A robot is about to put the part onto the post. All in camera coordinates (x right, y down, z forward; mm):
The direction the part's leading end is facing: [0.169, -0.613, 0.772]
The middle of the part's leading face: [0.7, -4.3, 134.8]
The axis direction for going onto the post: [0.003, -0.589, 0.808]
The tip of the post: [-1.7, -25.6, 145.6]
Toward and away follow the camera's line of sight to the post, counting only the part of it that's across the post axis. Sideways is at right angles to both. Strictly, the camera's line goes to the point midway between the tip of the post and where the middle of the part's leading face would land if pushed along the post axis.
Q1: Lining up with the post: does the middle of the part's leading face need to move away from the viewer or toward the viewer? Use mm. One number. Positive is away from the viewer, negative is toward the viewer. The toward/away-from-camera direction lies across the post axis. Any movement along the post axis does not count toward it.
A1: -10.9
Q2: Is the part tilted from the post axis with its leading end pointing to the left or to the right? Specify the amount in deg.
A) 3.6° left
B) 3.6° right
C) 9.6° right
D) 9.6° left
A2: C
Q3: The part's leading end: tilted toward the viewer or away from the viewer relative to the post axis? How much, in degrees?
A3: 2.5° toward
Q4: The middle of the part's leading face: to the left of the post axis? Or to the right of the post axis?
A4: right
